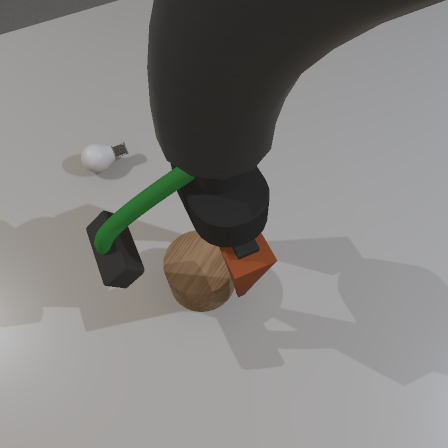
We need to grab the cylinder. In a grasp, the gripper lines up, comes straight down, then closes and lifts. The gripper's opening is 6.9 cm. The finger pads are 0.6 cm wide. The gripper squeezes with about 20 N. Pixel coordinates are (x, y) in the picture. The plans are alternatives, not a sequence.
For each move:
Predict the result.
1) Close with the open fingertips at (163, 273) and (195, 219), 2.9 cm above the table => A finger hits the cylinder on the way in.
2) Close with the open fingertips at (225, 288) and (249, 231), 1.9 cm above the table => A finger hits the cylinder on the way in.
